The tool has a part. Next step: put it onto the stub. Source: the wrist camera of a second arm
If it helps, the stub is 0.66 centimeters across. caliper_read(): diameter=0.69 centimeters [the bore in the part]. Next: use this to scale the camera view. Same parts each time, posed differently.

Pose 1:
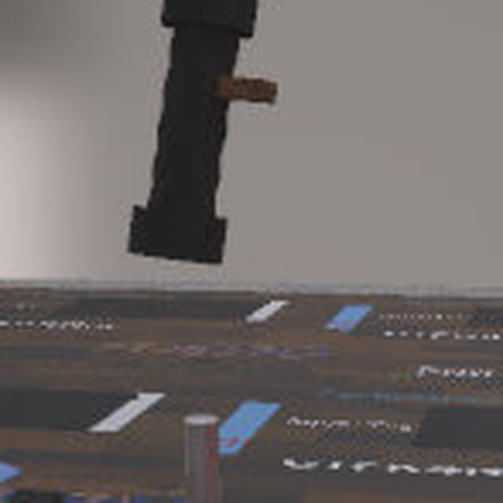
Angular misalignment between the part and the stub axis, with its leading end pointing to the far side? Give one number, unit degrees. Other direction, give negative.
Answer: -5.8

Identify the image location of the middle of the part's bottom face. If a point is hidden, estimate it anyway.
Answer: (174, 258)

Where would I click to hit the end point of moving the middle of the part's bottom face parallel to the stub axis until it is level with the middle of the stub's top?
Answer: (179, 422)

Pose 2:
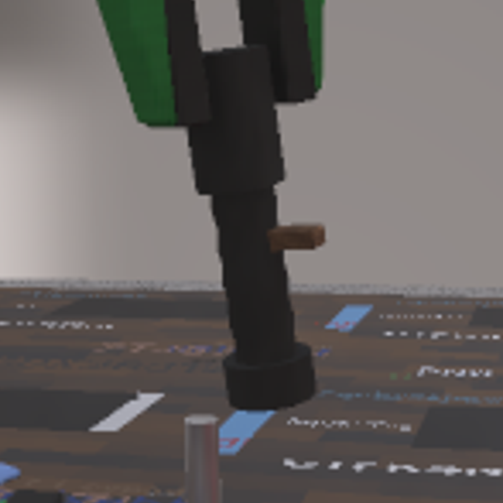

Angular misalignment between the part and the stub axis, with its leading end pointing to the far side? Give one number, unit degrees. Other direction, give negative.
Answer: +4.6

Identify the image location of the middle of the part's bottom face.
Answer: (273, 396)

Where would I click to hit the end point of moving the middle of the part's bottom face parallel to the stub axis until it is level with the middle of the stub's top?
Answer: (273, 403)

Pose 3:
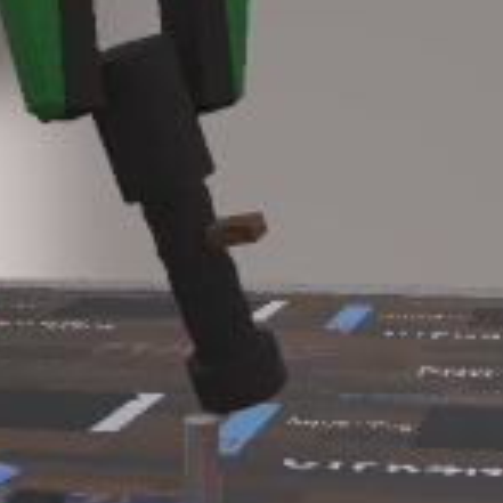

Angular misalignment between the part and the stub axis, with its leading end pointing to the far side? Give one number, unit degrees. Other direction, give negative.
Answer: +11.3

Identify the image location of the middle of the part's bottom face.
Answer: (244, 390)

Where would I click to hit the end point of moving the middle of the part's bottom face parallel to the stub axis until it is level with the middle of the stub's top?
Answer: (245, 416)

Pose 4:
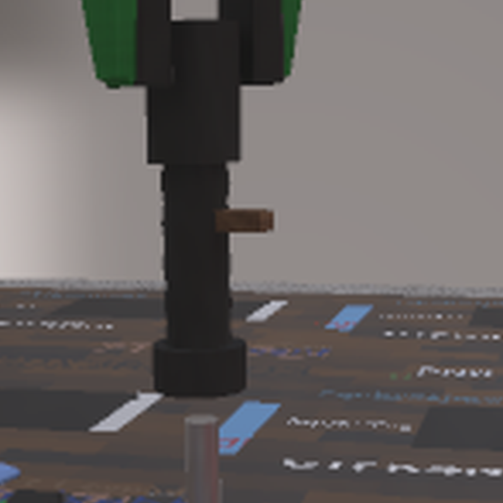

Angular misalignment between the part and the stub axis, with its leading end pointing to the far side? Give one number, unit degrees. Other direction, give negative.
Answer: 0.0

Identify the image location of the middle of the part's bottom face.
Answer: (200, 388)

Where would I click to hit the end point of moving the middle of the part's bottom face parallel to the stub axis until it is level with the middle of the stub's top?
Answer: (201, 419)

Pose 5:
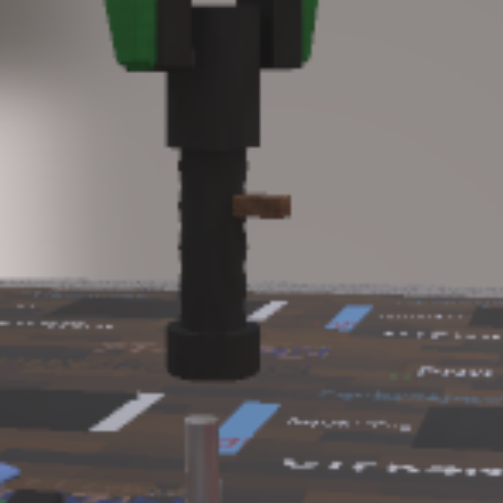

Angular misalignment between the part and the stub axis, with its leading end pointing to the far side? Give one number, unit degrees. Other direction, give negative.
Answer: +2.1

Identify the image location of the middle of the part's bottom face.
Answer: (213, 370)

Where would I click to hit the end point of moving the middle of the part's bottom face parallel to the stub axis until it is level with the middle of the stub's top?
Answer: (214, 416)

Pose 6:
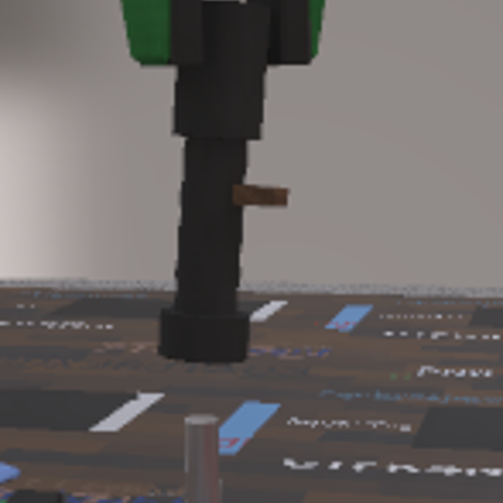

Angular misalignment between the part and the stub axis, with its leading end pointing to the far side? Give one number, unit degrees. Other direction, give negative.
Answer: -2.9

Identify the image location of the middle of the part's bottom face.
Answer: (202, 356)

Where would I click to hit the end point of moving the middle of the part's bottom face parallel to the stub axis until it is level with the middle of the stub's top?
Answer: (204, 407)
